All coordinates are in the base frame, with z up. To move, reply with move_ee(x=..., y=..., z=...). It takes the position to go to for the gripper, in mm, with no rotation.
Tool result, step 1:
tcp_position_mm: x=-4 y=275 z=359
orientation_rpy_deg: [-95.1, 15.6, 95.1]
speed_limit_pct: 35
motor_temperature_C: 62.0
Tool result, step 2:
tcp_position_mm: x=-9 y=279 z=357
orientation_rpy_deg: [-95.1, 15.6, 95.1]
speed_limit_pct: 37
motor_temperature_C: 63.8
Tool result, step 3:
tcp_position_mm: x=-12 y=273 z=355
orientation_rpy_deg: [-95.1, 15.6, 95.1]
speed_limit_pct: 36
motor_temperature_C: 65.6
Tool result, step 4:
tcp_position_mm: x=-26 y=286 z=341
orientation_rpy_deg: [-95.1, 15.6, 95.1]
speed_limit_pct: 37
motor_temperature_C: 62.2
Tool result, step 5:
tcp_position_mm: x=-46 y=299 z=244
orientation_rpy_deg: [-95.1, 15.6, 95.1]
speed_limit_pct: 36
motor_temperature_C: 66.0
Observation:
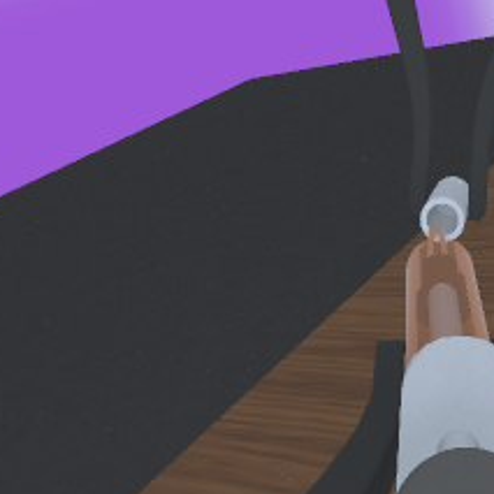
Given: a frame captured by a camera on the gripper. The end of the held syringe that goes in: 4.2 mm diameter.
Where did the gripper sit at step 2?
x=-9 y=279 z=357
